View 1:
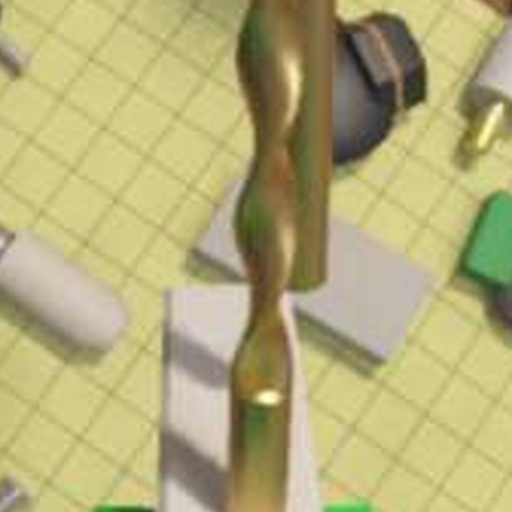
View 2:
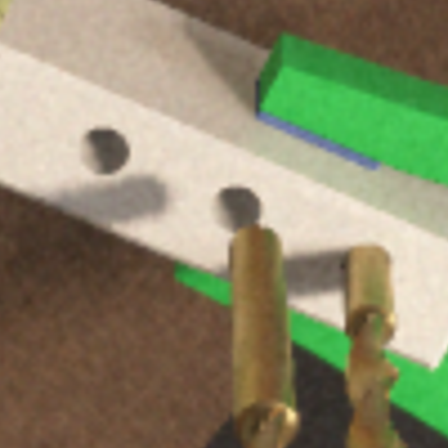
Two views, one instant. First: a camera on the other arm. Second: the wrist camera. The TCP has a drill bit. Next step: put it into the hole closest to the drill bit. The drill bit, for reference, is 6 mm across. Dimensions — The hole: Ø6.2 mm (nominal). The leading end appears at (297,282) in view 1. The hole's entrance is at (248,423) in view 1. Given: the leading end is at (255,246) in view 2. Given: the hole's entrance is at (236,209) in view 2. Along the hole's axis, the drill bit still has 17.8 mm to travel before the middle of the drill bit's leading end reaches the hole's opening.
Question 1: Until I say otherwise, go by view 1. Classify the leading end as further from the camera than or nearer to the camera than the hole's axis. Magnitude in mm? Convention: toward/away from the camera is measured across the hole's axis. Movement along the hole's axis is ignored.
1 mm nearer

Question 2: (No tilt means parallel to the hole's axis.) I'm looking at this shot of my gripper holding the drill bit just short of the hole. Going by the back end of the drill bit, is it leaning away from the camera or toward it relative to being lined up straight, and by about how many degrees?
Toward the camera, 4°

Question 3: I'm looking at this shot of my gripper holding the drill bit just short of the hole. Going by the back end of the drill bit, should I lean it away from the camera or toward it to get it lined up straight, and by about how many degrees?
Away from the camera, 4°

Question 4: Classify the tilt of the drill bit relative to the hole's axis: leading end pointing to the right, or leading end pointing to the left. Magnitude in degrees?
1° right

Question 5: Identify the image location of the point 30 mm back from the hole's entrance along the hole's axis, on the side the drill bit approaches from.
(255,168)

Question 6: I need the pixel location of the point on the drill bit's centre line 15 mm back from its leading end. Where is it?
(301,149)

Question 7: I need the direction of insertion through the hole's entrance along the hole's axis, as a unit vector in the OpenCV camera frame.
[0.00, 0.88, 0.48]

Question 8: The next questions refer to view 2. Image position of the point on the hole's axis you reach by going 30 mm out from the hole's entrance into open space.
(226,327)

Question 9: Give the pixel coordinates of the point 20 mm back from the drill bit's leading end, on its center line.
(261,340)

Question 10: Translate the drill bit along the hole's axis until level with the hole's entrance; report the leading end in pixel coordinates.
(259,181)

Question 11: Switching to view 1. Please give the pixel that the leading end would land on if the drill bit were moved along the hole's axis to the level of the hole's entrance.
(290,428)
